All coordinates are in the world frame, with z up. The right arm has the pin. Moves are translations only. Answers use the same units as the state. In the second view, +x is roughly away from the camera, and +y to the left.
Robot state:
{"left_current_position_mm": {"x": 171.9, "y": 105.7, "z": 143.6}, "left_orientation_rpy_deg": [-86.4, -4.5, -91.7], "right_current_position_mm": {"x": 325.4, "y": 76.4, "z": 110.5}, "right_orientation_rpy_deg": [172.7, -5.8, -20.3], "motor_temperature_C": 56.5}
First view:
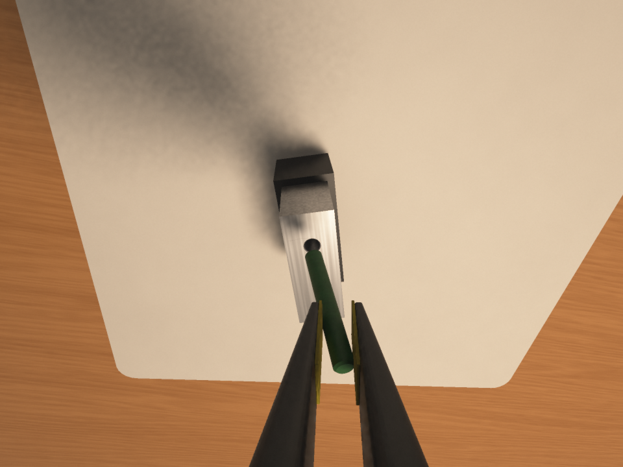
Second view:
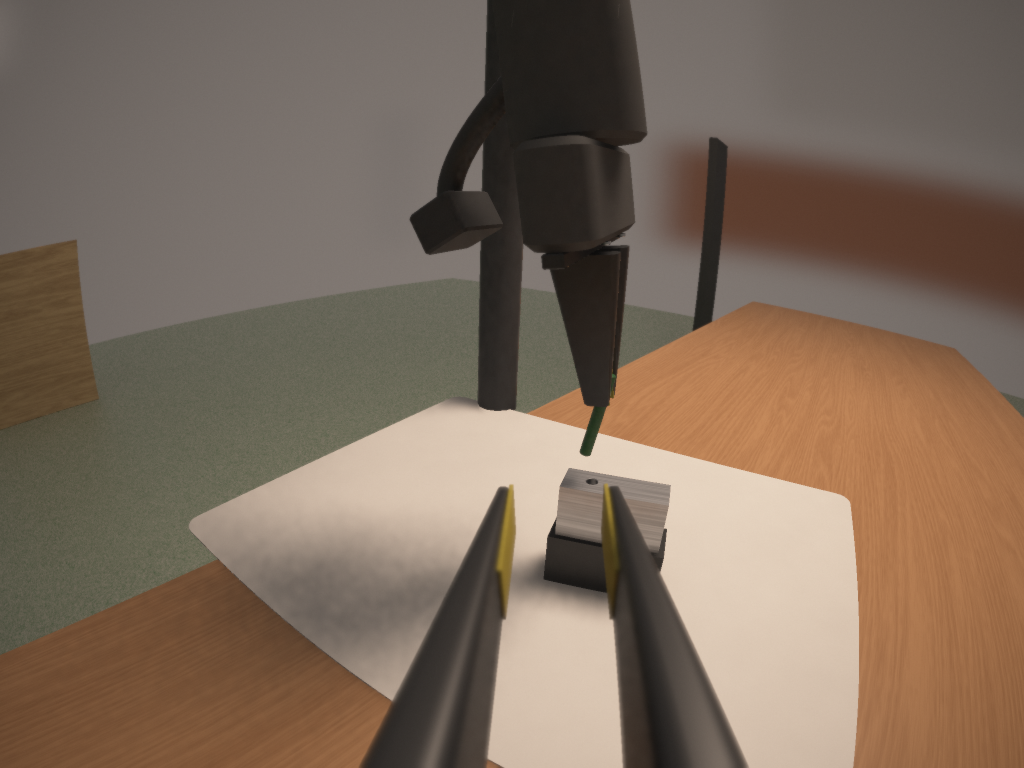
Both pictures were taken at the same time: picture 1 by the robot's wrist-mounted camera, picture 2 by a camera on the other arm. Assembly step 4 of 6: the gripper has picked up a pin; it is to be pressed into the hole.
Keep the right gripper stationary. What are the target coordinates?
{"x": 325.4, "y": 76.4, "z": 110.5}
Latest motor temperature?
56.5 C
